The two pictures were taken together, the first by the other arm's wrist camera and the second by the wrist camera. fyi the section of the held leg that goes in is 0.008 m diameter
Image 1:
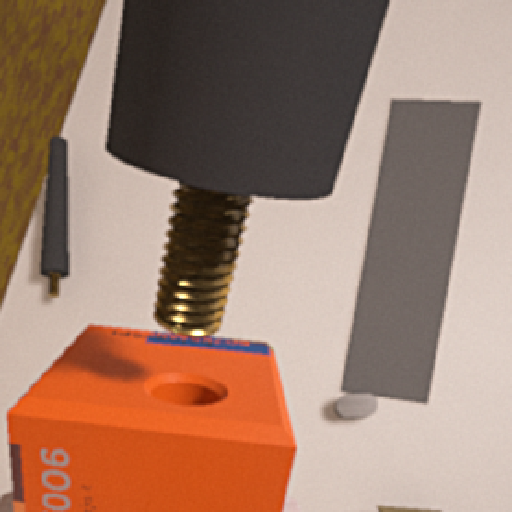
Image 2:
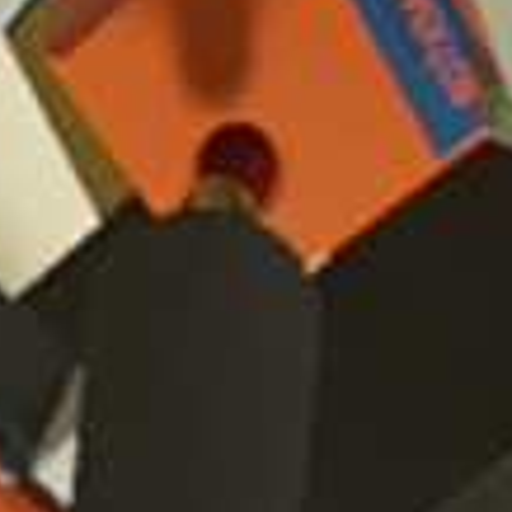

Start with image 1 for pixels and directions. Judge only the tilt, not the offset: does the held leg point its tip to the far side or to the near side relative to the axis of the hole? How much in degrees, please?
9 deg to the far side
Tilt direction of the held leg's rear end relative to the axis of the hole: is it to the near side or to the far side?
near side
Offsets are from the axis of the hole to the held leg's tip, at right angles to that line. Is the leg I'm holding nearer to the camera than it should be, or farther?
It's nearer than it should be.
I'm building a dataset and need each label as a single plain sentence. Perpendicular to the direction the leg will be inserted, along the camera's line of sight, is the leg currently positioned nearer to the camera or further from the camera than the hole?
It is positioned nearer to the camera.
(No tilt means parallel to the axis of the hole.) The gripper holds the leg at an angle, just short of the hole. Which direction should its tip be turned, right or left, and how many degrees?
Right, 6 degrees
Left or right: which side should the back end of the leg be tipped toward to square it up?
Left
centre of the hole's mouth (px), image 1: (185, 388)
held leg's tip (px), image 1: (186, 321)
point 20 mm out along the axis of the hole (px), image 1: (203, 210)
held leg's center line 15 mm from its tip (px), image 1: (217, 174)
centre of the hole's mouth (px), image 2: (236, 171)
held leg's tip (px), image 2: (215, 216)
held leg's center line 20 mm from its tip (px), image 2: (200, 351)
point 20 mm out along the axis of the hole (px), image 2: (237, 258)
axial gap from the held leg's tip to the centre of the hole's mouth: 0.0087 m
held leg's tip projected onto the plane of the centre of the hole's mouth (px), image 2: (216, 180)
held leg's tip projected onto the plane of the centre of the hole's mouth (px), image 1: (179, 394)
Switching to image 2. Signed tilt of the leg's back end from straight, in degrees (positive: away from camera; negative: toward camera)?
+11°
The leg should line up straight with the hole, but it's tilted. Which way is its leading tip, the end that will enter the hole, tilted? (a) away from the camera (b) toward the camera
b
